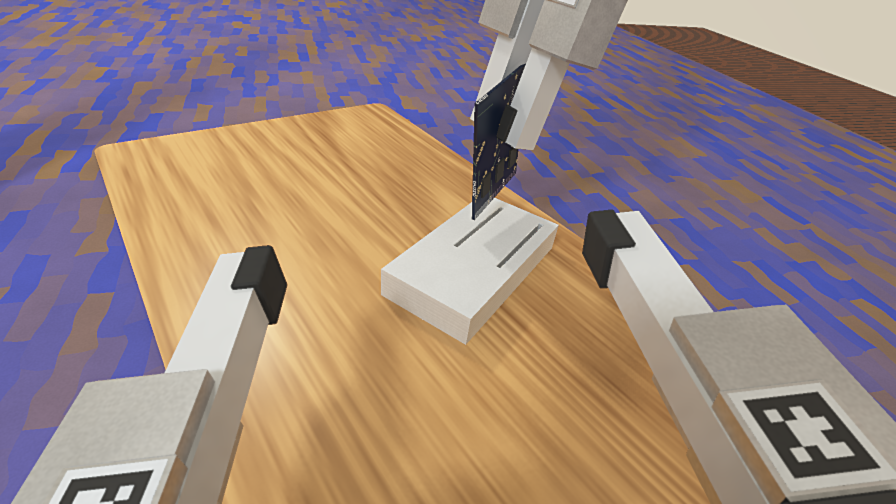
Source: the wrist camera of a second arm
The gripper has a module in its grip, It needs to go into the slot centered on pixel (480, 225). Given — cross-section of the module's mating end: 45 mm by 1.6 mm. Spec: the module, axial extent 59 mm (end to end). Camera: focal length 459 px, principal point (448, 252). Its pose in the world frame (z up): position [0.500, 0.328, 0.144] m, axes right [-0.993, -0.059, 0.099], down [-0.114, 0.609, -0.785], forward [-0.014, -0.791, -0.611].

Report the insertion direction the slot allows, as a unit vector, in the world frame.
[0.00, 0.00, -1.00]
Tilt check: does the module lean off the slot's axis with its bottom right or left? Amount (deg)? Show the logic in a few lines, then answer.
Bottom at (495, 195)
50 mm back along its center line: (501, 101)
If it were straight, that would be at (513, 96)
The difference has a component of 11.2 px left
At about 2.32 px/mm, that's 11.2 / 2.32 = 4.8 mm
Its tail end leans asin(4.8 / 50) = 6° that way, so its bottom points right
Answer: right, 6°
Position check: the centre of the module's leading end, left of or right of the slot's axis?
right
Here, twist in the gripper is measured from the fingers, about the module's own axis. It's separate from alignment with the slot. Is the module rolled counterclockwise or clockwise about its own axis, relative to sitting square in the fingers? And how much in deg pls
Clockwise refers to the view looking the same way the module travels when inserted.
counterclockwise, 26°
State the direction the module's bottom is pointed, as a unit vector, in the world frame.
[-0.11, -0.11, -0.99]
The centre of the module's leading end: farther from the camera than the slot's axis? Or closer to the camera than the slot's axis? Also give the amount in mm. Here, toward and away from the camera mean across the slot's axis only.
farther, 10.3 mm
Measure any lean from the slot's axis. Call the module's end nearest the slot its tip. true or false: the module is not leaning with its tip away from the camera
false
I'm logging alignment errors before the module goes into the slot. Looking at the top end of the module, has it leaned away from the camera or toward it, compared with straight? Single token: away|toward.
toward
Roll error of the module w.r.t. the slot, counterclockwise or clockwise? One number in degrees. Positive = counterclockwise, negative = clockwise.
+3
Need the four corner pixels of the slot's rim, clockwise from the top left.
(453, 245), (500, 206), (503, 208), (457, 246)
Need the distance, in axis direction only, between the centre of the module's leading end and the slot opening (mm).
12.5 mm
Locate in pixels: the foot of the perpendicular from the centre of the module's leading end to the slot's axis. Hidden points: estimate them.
(484, 204)
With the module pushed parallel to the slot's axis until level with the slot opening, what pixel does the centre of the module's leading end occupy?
(491, 216)
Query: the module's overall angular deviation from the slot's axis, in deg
9°
